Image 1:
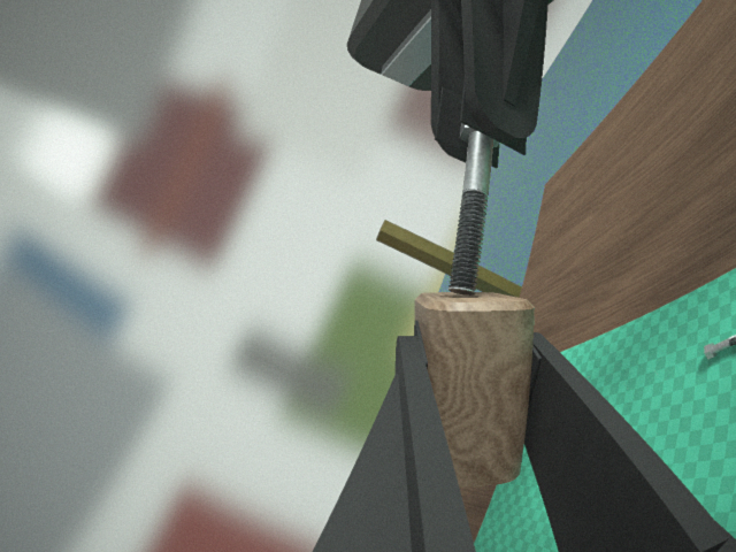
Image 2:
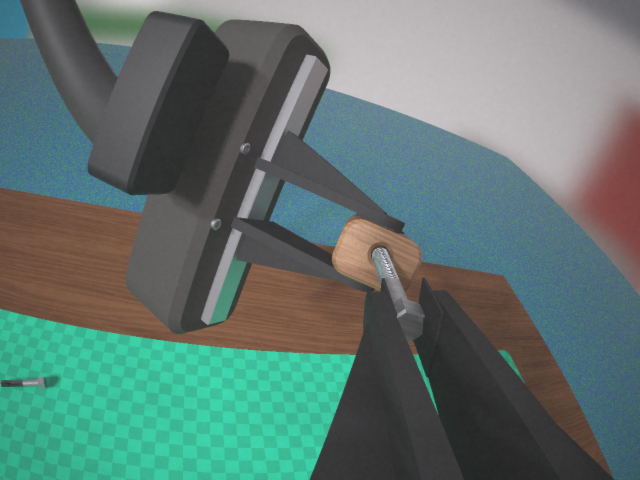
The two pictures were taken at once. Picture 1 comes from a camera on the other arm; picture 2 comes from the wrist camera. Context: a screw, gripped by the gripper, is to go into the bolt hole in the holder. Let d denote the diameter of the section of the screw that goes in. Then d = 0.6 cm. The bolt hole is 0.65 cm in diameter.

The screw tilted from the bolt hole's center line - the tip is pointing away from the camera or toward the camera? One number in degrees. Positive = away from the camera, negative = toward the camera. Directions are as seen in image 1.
-13
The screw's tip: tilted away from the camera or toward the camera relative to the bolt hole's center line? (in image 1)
toward
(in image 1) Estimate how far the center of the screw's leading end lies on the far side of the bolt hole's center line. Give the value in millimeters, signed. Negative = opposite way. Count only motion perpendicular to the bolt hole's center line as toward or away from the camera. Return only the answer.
-0.2
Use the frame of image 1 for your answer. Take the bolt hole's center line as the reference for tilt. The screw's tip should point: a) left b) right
b
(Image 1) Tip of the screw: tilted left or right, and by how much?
Left by 8°
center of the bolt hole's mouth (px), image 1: [461, 296]
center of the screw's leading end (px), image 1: [461, 292]
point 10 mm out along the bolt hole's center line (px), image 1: [461, 247]
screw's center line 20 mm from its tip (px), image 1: [474, 202]
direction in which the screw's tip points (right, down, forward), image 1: [-0.19, 0.97, -0.17]
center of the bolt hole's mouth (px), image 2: [380, 255]
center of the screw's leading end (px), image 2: [380, 255]
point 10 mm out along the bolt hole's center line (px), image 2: [382, 260]
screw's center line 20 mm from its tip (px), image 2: [390, 283]
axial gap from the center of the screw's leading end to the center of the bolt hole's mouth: 0.8 mm
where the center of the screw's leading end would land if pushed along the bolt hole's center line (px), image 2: [379, 254]
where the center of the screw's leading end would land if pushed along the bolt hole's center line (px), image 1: [461, 296]
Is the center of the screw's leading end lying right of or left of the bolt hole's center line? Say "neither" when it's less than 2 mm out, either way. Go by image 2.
neither
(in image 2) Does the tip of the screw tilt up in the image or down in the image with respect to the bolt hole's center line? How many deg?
15 degrees up
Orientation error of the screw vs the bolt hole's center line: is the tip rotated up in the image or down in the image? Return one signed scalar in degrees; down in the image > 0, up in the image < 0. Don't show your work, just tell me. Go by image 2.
-15
